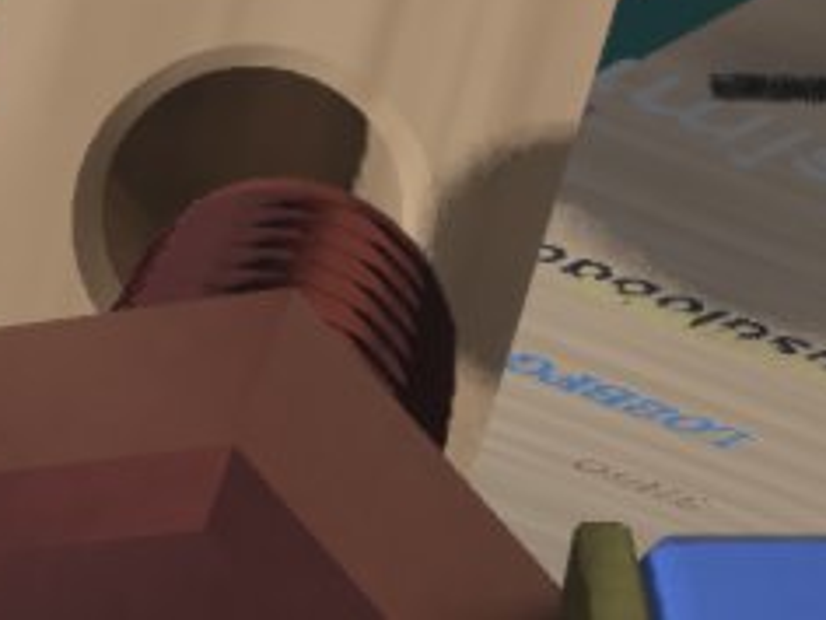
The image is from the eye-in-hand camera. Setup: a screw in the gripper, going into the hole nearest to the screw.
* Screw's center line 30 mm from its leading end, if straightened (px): x=344, y=577
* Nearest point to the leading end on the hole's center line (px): x=275, y=333
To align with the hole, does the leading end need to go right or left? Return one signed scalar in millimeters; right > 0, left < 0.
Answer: -0.9
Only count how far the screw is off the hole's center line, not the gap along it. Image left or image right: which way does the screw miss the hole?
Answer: Image right
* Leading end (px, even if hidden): x=291, y=332
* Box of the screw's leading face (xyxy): [141, 184, 446, 479]
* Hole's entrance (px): x=253, y=222
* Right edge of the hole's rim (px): x=404, y=193
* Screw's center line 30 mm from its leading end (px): x=198, y=581
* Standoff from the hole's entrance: 20.3 mm
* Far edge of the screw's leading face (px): x=320, y=478
